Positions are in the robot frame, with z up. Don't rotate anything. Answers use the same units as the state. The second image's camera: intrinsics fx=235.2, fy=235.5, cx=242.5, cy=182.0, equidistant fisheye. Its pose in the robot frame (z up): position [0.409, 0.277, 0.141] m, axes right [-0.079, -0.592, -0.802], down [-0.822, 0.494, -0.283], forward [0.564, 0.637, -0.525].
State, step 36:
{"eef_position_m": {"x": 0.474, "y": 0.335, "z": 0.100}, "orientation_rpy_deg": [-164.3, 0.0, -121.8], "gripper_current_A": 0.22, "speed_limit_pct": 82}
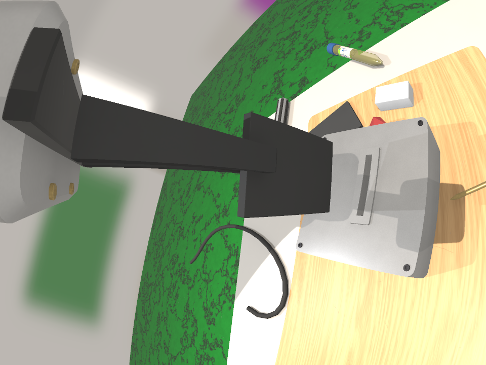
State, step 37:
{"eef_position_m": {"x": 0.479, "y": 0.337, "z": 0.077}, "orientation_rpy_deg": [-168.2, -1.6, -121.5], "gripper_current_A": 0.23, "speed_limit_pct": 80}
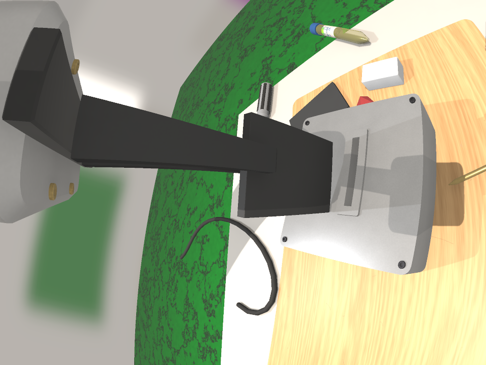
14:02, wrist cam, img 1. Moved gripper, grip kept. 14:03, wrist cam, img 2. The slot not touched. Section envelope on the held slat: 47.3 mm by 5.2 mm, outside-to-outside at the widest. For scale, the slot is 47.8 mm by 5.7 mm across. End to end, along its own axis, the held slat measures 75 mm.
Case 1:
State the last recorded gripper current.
0.23 A
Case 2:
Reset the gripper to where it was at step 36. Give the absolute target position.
{"x": 0.474, "y": 0.335, "z": 0.100}
